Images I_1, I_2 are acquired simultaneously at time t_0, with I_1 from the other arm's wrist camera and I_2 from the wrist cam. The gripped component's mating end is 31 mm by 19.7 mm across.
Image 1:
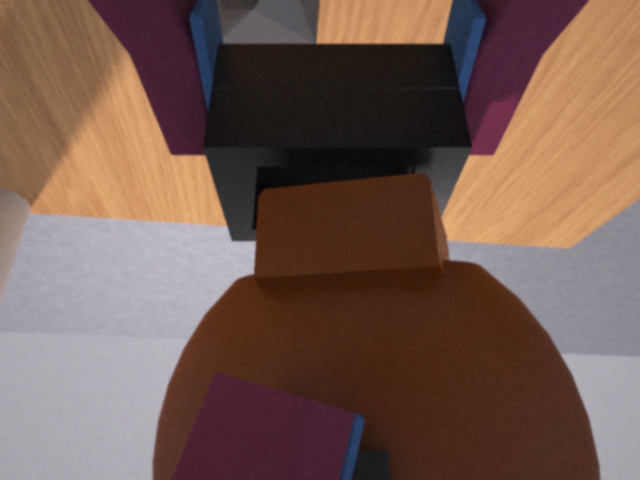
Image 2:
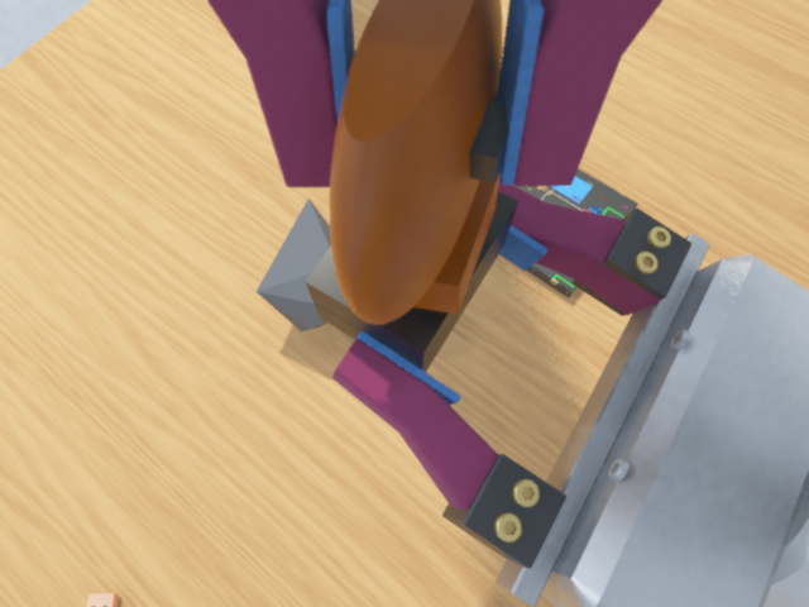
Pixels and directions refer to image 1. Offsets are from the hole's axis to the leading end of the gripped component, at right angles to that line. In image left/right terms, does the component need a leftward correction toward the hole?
Yes
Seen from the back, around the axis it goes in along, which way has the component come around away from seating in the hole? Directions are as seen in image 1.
Counterclockwise
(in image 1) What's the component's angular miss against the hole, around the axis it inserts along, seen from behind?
12 degrees counterclockwise
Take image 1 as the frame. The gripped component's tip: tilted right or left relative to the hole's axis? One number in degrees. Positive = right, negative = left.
1
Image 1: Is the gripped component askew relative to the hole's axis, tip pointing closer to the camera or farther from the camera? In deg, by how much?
5 degrees closer
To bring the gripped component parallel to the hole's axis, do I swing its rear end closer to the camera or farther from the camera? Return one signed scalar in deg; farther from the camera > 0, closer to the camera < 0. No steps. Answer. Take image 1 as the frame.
-5
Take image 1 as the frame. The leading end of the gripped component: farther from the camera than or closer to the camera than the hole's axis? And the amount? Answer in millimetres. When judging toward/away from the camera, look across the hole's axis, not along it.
5 mm closer
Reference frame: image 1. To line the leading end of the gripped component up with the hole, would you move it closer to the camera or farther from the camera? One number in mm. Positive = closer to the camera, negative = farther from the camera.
-5
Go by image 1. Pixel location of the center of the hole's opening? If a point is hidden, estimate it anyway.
(334, 201)
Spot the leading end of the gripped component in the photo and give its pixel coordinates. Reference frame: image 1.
(350, 210)
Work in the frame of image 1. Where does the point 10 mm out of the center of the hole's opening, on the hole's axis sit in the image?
(335, 250)
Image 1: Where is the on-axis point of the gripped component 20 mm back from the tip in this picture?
(354, 332)
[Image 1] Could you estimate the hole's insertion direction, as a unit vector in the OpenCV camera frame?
[0.00, -0.87, 0.50]
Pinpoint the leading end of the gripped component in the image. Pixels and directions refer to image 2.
(431, 250)
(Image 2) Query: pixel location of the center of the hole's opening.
(414, 240)
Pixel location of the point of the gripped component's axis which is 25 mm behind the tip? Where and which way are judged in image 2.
(427, 179)
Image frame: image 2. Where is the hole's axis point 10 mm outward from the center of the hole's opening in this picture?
(415, 218)
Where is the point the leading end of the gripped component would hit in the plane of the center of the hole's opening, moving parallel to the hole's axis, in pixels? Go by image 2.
(430, 260)
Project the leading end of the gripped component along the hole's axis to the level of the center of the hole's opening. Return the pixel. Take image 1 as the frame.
(349, 183)
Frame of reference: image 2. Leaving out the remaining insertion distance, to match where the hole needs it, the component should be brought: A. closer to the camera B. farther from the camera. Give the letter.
B
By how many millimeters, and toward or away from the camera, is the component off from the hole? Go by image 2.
5 mm toward the camera.
